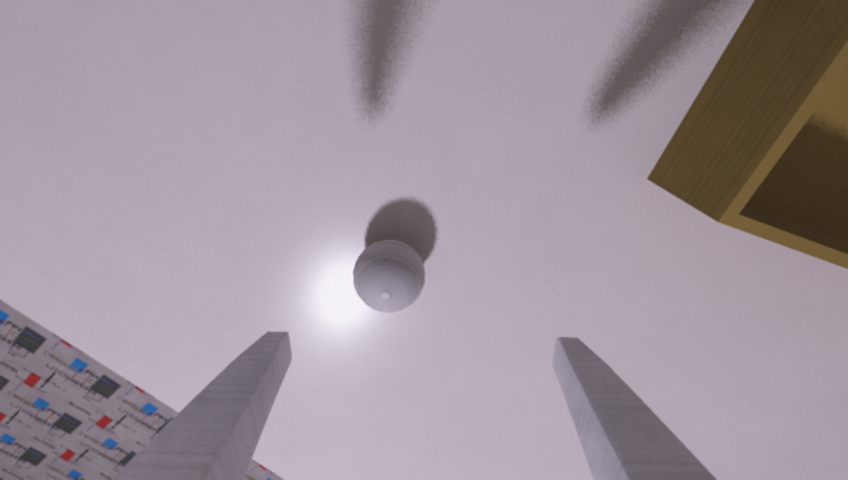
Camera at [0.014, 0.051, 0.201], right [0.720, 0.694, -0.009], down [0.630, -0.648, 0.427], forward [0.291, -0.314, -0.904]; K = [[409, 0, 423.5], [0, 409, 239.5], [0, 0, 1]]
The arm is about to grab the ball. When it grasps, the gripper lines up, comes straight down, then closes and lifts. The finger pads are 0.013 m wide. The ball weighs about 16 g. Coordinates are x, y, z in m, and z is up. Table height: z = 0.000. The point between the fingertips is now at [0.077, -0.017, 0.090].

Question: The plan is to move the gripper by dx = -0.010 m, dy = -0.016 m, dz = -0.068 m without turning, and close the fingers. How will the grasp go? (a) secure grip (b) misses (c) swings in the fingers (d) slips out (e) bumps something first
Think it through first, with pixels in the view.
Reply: Open fingertips: [295, 261] and [477, 265]
Their height above the table: 0.022 m
Way in: clear.
The fingers overlap it by 0.014 m from their tips.
Width at the pads: 0.034 m
Once gripped, the pads press on it about 20° from head-on.
Weight: about 16 g
Center of mass: [389, 276], 0.009 m horizontally from the middle of where it's gripped
The pads can hold that.
Answer: a

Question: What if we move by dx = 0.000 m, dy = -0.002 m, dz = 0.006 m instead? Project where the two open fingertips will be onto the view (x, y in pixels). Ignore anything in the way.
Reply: [282, 358] and [555, 364]

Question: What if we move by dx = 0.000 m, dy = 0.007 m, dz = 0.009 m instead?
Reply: [295, 349] and [579, 355]

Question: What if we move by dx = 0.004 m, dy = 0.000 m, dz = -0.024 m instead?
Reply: [316, 310] and [543, 314]

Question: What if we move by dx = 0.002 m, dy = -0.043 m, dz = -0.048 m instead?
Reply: [270, 332] and [457, 335]

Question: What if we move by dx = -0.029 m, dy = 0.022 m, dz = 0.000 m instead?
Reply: [254, 250] and [550, 256]

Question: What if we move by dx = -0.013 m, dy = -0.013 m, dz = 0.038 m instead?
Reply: [175, 440] and [523, 447]

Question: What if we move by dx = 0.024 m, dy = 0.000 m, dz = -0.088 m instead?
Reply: [373, 262] and [536, 266]

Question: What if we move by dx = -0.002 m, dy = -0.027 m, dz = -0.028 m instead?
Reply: [268, 334] and [481, 338]
